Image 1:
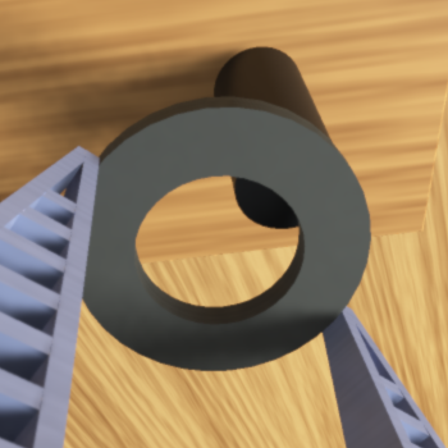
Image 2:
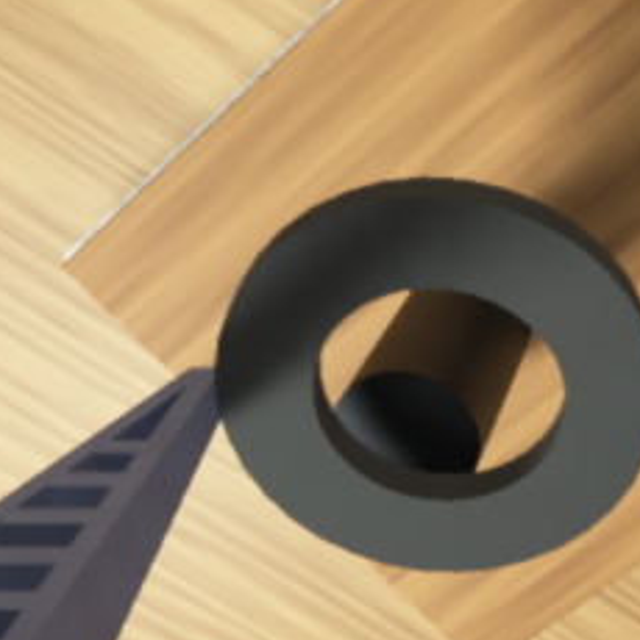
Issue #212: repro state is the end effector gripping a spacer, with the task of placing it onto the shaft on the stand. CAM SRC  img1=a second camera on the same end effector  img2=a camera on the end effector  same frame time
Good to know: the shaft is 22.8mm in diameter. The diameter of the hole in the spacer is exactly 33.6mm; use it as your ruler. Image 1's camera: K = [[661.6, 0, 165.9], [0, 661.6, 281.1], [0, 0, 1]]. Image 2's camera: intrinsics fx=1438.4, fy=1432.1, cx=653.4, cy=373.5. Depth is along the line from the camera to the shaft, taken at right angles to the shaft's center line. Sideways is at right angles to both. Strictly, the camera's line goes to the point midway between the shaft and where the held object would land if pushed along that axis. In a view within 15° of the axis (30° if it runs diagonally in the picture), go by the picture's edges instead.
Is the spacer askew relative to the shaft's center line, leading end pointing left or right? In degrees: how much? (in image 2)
left, 9°
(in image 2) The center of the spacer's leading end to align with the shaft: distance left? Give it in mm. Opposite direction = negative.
1
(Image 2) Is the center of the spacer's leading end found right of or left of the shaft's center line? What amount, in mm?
right, 1 mm
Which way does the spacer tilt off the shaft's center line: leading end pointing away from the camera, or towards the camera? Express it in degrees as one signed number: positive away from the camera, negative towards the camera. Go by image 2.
-3
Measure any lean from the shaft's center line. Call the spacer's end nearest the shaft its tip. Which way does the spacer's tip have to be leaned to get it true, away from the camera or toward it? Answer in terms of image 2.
Away
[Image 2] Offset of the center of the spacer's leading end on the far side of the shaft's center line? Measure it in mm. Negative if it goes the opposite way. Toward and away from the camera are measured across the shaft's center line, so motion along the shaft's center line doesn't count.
-17
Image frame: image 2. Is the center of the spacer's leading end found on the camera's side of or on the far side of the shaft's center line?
camera's side
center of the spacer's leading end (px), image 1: (216, 239)
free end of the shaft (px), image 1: (289, 185)
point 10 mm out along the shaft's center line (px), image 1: (298, 212)
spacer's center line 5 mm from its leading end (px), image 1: (218, 251)
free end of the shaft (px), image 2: (404, 440)
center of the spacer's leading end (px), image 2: (444, 374)
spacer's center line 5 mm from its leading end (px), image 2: (440, 393)
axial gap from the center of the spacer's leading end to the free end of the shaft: 8 mm
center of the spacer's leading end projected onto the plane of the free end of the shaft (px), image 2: (456, 350)
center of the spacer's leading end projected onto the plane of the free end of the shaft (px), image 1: (213, 216)
